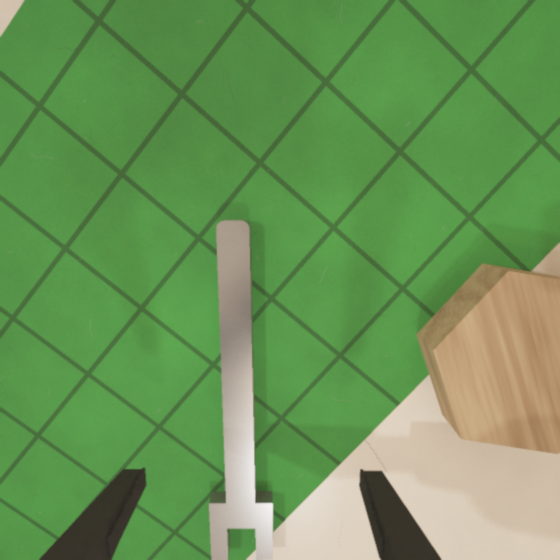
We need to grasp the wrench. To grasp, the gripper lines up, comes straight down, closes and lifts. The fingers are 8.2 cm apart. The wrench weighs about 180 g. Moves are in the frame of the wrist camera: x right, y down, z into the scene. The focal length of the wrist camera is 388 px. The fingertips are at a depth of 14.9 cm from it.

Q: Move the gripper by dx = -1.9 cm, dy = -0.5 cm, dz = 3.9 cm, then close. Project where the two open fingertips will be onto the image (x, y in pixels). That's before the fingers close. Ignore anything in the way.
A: (135, 424) and (304, 424)

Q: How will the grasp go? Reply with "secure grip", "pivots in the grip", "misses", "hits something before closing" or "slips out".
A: secure grip
